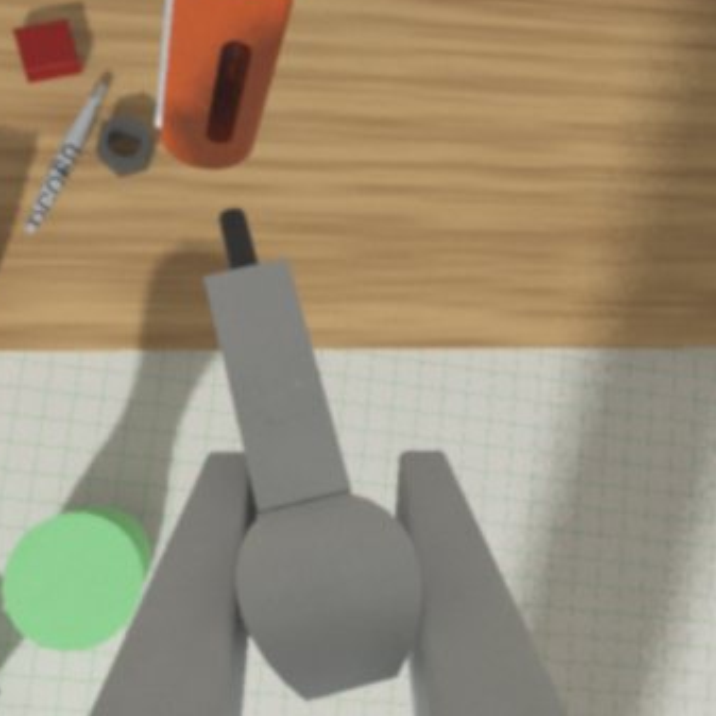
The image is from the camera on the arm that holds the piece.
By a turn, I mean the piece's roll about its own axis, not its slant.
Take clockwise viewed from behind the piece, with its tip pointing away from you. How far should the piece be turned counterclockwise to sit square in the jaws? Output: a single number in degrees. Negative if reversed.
1
